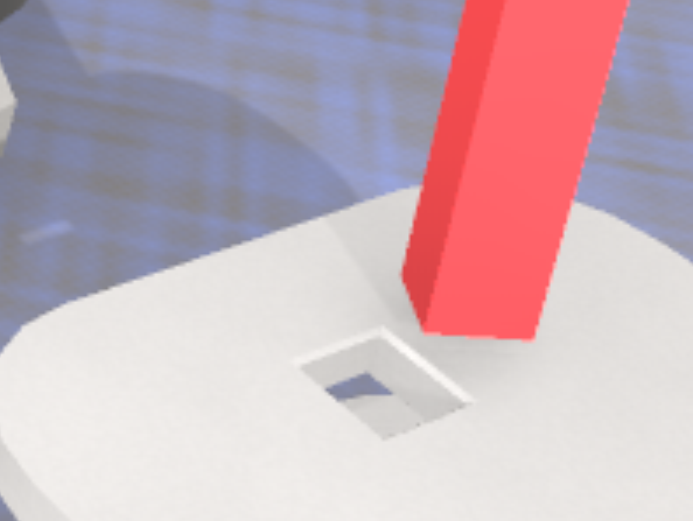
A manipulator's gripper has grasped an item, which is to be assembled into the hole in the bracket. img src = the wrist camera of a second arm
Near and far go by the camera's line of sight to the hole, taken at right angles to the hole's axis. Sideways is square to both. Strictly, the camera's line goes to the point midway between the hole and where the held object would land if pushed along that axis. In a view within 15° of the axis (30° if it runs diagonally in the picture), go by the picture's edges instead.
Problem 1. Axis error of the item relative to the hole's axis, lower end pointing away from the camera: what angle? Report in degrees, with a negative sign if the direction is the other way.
-3
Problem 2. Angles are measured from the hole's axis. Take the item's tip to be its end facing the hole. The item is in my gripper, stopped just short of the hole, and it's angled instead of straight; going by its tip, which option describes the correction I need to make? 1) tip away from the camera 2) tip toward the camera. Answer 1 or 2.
1
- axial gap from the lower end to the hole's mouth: 0.0020 m
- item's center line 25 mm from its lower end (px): (526, 69)
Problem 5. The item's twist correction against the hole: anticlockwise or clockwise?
The twist correction is anticlockwise.
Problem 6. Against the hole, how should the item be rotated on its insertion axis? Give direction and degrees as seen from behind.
Anticlockwise 35°
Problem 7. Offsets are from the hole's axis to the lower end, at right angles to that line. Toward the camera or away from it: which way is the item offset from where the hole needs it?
Away
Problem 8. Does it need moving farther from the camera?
No.
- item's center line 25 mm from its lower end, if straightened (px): (552, 84)
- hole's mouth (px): (383, 380)
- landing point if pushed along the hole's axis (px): (459, 323)
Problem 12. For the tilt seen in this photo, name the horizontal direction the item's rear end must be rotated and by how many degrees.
Right, 5°
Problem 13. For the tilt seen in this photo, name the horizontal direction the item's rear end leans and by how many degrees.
Left, 5°
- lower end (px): (465, 307)
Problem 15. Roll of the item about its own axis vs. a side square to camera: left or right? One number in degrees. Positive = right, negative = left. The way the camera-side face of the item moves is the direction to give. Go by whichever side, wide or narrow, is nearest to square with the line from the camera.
20
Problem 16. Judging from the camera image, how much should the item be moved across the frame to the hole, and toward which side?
4.3 mm toward the left
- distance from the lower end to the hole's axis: 0.0132 m
